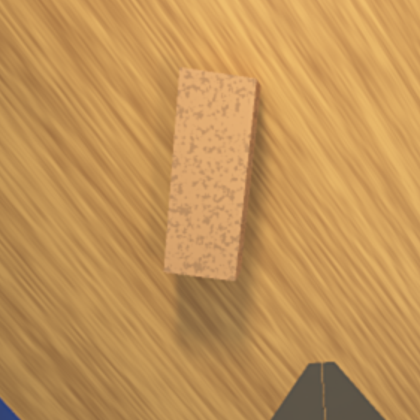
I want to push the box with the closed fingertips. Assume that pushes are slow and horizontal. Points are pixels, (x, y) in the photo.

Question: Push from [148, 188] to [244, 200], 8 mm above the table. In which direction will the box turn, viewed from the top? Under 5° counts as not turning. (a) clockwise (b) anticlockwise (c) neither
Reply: b

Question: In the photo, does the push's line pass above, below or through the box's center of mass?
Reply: Below it

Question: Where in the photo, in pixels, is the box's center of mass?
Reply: [212, 178]
